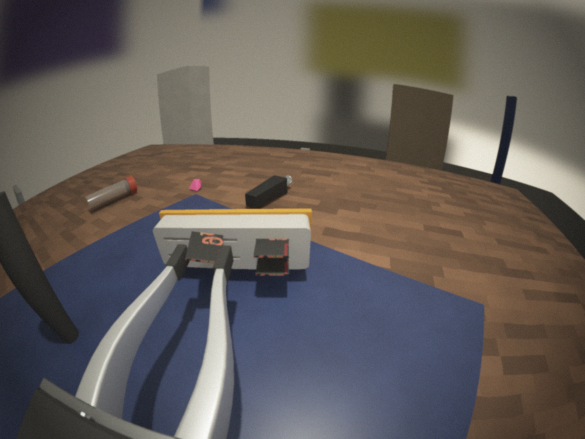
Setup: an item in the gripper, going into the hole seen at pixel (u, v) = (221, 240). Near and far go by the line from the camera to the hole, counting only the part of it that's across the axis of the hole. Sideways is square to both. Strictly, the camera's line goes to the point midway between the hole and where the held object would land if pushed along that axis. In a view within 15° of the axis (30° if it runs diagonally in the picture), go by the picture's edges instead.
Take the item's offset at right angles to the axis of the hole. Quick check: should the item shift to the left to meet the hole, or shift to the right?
It should shift to the right.
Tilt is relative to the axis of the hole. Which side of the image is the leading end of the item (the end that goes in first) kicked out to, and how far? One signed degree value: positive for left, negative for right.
10.2°
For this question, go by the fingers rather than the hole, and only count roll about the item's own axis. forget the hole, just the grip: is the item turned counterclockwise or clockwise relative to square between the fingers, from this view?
clockwise
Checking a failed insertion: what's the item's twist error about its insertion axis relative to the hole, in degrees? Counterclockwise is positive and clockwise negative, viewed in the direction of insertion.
-15.2°
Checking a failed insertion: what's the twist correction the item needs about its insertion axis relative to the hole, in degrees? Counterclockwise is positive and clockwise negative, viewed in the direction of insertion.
15.2°
